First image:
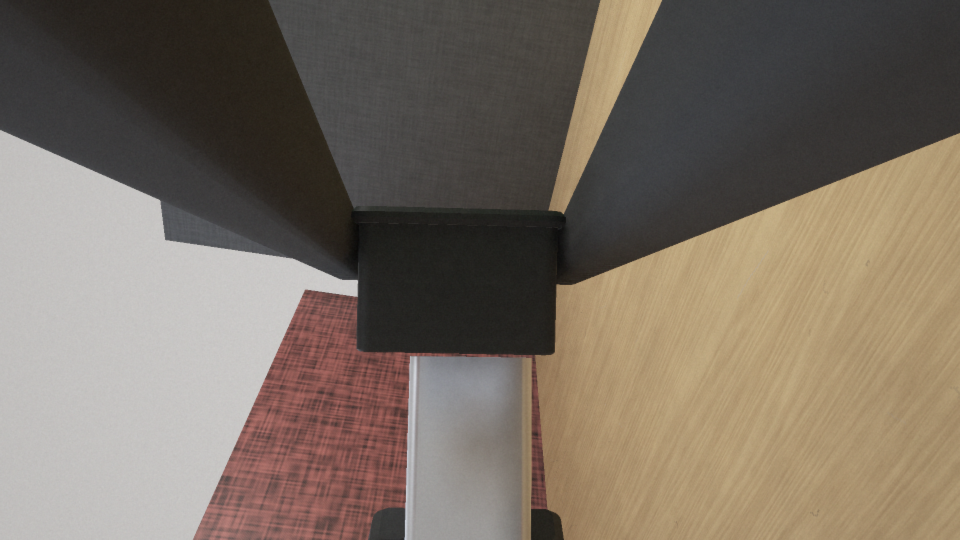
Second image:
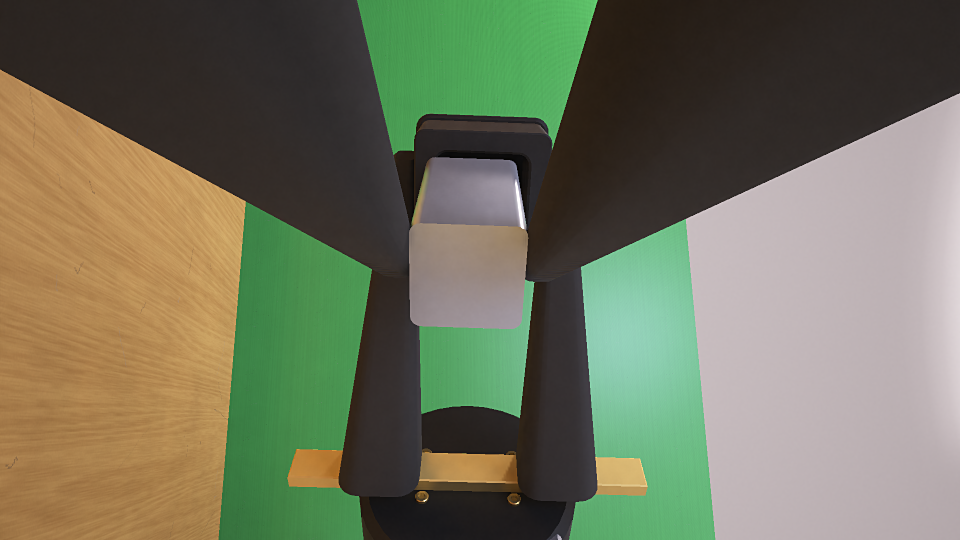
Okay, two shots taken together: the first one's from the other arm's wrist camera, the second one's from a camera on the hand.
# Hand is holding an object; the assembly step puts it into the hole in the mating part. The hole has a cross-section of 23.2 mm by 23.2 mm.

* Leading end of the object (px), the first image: (469, 356)
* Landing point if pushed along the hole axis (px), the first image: (470, 342)
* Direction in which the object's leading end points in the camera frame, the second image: [0.00, -0.45, 0.89]
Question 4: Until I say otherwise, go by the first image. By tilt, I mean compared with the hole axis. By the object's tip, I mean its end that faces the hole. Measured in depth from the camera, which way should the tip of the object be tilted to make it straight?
Toward the camera
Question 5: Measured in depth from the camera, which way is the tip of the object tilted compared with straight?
Away from the camera
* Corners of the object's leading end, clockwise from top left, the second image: (426, 156), (517, 160), (511, 243), (426, 240)
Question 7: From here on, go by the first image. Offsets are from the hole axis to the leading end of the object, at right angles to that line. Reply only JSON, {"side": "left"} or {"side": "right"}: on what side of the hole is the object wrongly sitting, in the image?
{"side": "right"}
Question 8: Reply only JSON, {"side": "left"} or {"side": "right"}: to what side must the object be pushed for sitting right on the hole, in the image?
{"side": "left"}
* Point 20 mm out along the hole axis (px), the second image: (482, 219)
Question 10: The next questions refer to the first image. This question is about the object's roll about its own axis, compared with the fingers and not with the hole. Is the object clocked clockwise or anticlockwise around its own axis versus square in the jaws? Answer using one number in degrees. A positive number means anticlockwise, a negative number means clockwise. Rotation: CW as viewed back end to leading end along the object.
0.0
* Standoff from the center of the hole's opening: 2.7 mm
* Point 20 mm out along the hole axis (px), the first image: (453, 445)
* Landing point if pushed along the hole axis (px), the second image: (470, 199)
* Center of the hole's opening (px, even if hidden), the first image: (456, 342)
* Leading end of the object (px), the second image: (470, 201)
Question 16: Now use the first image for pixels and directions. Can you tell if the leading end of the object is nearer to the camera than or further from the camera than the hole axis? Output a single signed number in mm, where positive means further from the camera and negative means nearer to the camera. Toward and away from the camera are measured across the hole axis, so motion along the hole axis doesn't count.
0.1
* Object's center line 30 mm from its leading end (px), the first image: (467, 518)
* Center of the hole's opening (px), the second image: (481, 199)
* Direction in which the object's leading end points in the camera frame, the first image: [0.01, -0.99, 0.13]
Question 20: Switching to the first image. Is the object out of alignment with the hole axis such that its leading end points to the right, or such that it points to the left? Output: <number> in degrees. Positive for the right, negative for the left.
-0.3
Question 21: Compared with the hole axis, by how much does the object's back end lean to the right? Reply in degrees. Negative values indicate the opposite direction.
0.3
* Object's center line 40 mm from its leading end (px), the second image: (467, 274)
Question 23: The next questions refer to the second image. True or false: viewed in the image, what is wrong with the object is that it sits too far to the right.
False
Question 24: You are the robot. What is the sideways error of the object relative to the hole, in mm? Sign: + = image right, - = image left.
-2.7 mm
